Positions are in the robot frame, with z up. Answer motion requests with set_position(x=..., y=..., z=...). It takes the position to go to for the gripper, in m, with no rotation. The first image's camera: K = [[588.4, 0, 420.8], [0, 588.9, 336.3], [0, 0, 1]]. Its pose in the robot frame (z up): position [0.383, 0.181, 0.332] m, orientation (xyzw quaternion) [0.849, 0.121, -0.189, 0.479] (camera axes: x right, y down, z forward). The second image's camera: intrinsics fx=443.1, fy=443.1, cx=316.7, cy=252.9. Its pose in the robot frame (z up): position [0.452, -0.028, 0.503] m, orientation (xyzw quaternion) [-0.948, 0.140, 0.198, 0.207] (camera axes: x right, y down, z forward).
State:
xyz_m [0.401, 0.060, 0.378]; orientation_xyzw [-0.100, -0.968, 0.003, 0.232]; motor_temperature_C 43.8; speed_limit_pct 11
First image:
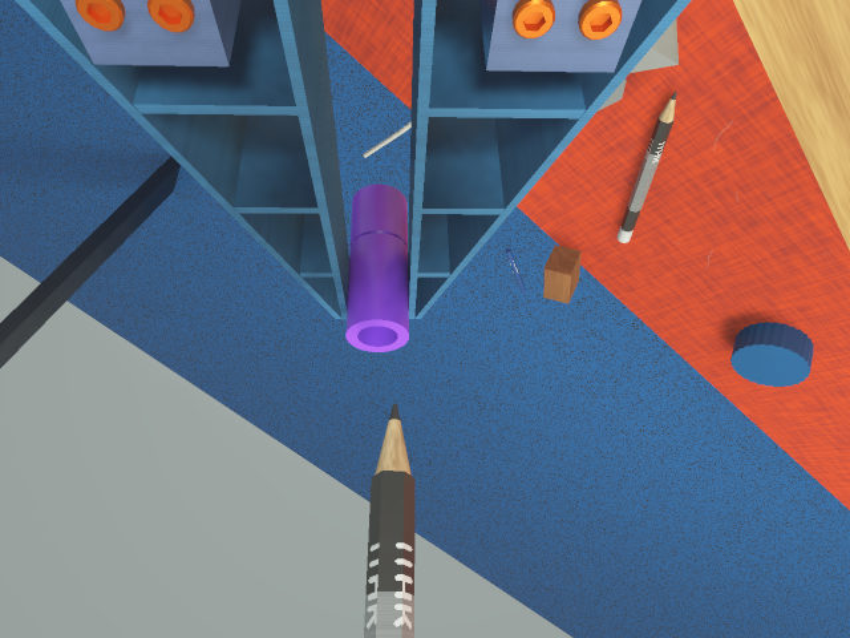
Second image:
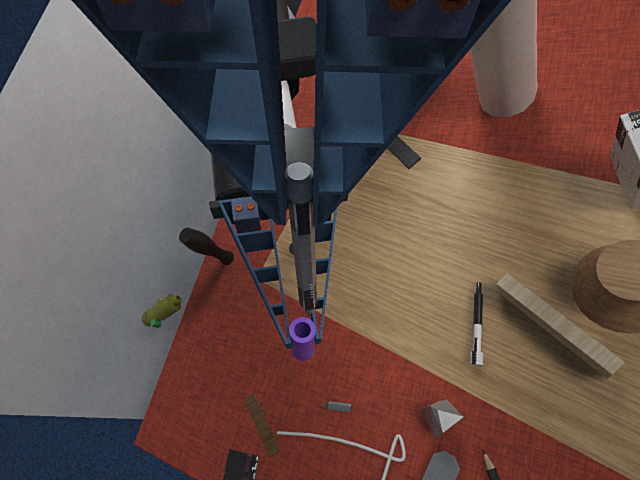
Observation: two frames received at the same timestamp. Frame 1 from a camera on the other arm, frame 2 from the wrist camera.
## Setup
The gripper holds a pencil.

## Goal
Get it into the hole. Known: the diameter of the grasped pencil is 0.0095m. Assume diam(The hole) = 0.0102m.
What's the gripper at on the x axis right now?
0.401 m
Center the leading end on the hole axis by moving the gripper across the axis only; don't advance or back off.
set_position(x=0.397, y=0.058, z=0.380)
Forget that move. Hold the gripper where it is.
set_position(x=0.401, y=0.060, z=0.378)
